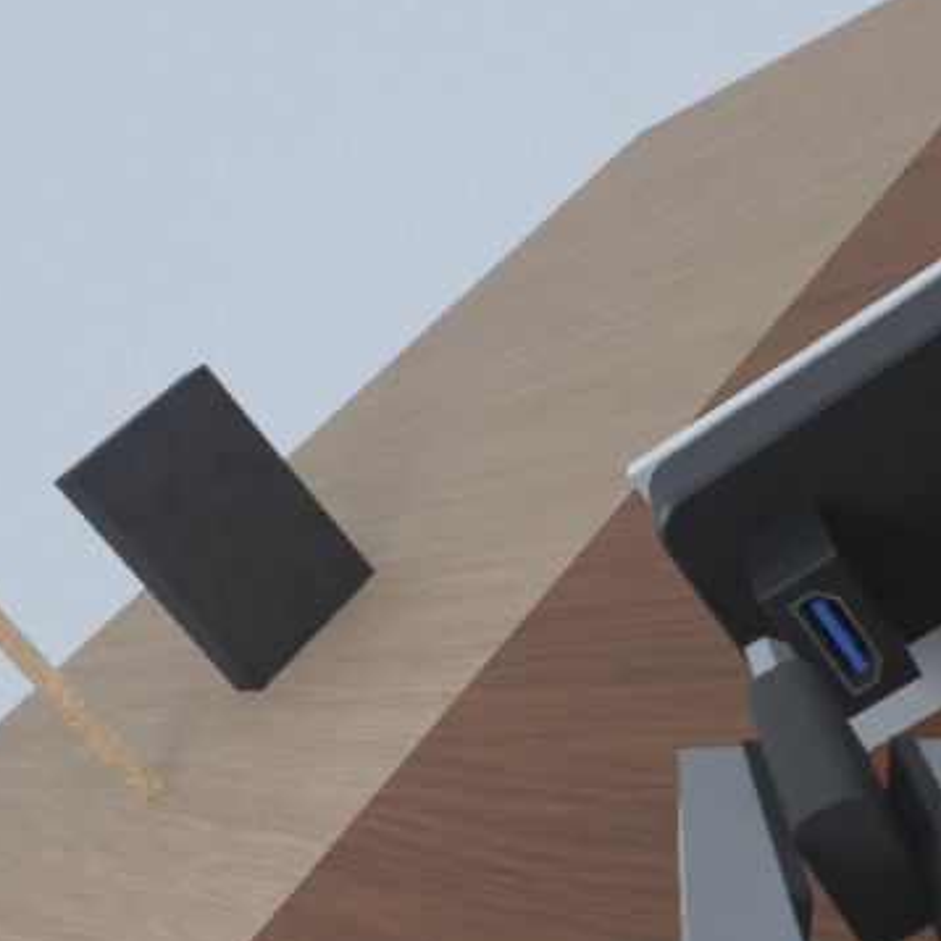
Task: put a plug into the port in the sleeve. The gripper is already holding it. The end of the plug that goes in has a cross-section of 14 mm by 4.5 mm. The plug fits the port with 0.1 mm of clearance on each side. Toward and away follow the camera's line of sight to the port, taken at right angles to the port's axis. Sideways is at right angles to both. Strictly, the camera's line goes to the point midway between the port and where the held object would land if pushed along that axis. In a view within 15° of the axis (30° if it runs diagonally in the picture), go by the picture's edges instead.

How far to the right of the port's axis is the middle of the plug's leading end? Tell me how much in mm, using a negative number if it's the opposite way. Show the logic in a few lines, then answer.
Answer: Tip at (790, 683), port at (841, 639)
Gap along the axis ≈ 10.5 mm
Pushed straight in, it lands at (775, 641)
Its miss has a component of 61.7 px to the left
Scale that way ≈ 8.23 px/mm
Offset = 61.7 / 8.23 = 7.5 mm
Answer: -7.5

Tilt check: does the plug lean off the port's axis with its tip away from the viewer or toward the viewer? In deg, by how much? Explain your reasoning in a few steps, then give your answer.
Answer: Tip at (790, 683)
30 mm back along its center line: (854, 845)
If it were straight, that would be at (847, 840)
The difference has a component of 6.5 px away from the viewer
At about 9.03 px/mm, that's 6.5 / 9.03 = 0.7 mm
Its back end leans asin(0.7 / 30) = 1° that way, so its tip points toward the viewer
Answer: Toward, 1 degree

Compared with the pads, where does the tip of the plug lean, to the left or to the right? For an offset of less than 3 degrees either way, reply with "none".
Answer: none

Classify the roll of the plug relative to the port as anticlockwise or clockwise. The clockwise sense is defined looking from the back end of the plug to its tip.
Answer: Clockwise
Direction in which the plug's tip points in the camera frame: [-0.03, -0.33, 0.94]
